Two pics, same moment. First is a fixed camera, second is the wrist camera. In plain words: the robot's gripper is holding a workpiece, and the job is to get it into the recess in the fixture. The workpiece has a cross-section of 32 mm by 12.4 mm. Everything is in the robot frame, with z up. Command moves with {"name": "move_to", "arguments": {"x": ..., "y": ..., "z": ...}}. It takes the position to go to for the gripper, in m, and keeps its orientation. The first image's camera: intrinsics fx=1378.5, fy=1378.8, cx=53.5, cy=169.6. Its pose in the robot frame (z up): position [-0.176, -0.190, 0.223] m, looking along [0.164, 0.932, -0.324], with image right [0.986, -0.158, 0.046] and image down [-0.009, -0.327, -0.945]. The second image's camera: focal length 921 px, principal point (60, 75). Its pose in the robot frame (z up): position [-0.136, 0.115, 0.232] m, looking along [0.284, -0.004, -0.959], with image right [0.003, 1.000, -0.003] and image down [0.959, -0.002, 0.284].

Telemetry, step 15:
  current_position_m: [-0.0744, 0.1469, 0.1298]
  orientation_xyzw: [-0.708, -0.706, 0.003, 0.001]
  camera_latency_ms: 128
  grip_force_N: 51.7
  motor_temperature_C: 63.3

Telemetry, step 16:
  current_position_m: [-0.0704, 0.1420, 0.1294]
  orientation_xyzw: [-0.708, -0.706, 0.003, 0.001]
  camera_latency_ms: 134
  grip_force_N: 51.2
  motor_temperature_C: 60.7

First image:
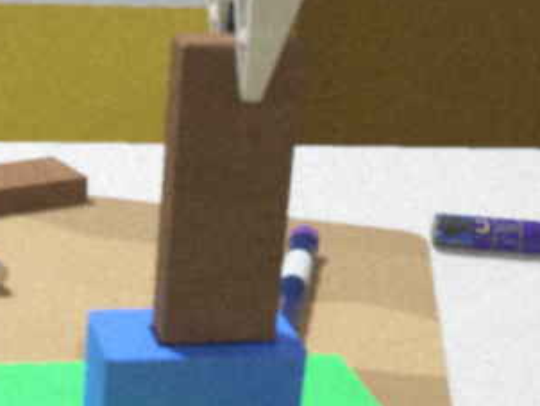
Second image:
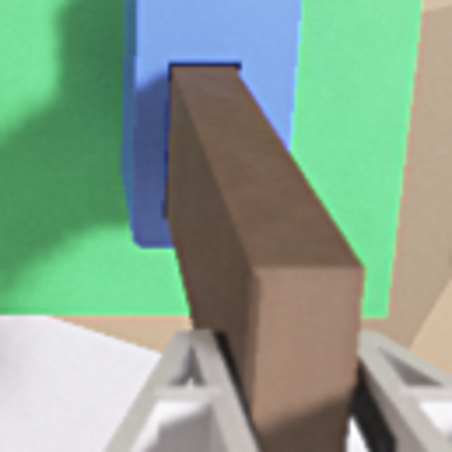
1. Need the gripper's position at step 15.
[-0.0744, 0.1469, 0.1298]
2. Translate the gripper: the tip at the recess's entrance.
{"name": "move_to", "arguments": {"x": -0.0704, "y": 0.1425, "z": 0.1291}}
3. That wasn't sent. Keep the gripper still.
{"name": "move_to", "arguments": {"x": -0.0704, "y": 0.1420, "z": 0.1294}}
